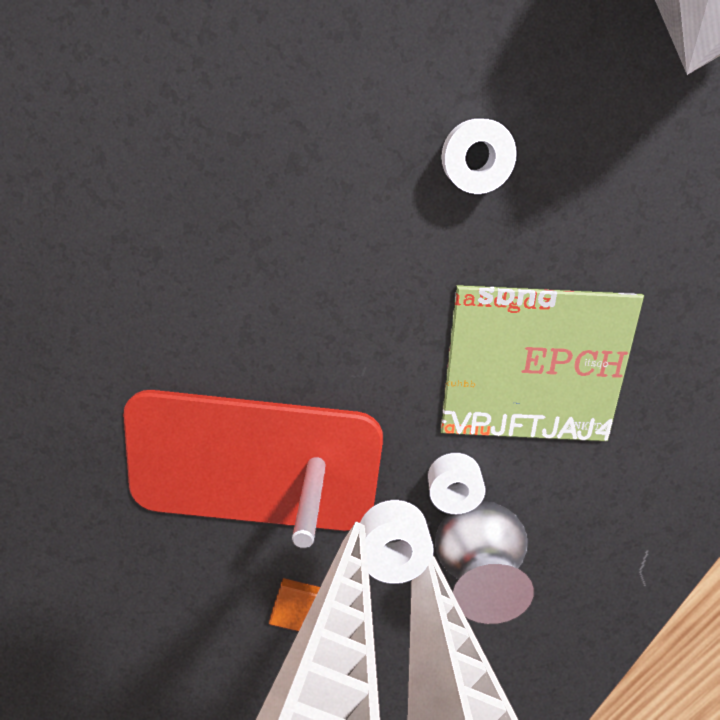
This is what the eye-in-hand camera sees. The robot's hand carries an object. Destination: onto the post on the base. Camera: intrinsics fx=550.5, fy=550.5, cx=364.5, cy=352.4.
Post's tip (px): [302, 540]
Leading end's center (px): [392, 529]
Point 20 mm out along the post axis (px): [292, 594]
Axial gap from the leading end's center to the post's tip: 4.2 mm
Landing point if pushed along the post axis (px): [392, 519]
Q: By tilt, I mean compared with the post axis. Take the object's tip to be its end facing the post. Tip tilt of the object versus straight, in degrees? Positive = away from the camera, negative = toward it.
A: +7°
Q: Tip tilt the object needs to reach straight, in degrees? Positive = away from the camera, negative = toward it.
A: -7°
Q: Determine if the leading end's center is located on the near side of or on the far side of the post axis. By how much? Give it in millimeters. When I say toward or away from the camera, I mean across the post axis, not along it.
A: Near side, 10.1 mm
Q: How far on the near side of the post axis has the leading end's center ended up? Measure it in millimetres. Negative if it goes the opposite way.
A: 10.1
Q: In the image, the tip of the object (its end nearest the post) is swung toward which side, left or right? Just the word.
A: left
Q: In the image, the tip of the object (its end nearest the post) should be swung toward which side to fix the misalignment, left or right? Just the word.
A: right
